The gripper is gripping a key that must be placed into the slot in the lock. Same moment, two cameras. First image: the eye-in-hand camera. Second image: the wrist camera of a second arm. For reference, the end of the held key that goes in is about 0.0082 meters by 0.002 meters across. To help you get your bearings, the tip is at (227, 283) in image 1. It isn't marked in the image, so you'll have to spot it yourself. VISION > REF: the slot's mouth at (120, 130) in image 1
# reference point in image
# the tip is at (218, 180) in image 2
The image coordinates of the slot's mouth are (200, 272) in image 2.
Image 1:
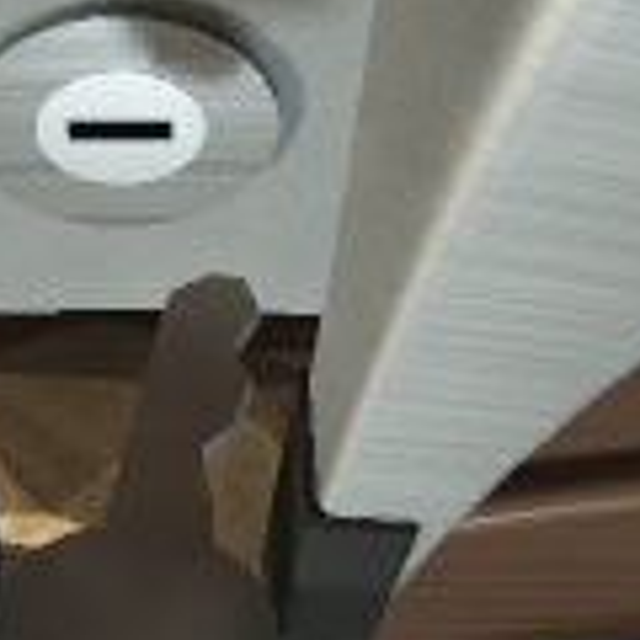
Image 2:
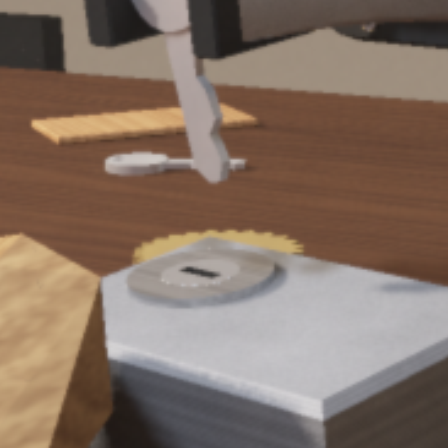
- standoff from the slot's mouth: 18.1 mm
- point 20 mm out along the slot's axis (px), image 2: (187, 163)
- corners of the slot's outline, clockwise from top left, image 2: (177, 270), (188, 266), (222, 274), (212, 278)
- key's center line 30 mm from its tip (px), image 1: (148, 589)
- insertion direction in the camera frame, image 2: [0.08, 0.91, 0.41]
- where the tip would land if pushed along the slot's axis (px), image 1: (218, 137)
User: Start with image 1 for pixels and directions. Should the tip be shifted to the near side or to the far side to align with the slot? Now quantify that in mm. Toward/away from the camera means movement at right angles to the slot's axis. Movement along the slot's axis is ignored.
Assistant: near side, 1.1 mm
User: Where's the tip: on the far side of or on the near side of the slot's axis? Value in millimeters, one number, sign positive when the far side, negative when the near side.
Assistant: +1.1
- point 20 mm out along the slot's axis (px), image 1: (121, 293)
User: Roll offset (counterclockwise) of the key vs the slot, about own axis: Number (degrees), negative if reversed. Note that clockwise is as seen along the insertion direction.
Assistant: 0
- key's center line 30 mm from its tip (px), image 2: (177, 3)
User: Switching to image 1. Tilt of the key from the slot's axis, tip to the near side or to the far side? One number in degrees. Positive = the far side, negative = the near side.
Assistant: +3
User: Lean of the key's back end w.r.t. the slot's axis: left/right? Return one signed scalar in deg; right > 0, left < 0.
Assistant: -12
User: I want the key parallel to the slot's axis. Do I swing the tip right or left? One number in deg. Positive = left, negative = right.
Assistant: +12
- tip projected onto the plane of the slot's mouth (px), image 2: (229, 281)
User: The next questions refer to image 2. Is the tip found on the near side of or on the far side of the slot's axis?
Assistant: near side
